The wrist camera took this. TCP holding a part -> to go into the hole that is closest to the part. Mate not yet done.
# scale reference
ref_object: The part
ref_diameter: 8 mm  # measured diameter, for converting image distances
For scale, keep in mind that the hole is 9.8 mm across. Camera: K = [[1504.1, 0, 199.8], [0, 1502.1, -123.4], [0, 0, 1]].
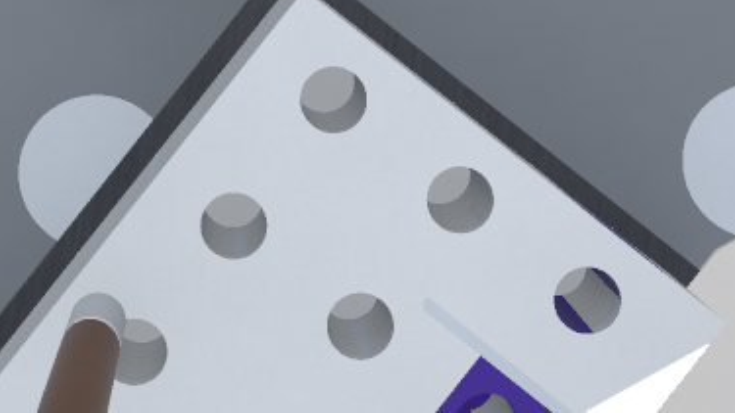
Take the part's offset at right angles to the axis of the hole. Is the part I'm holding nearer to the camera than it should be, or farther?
It's nearer than it should be.
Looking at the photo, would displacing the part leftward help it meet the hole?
No
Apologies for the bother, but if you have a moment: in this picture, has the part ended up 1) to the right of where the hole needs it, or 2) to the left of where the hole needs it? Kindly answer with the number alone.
2
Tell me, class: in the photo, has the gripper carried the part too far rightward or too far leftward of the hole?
It has carried it too far leftward.
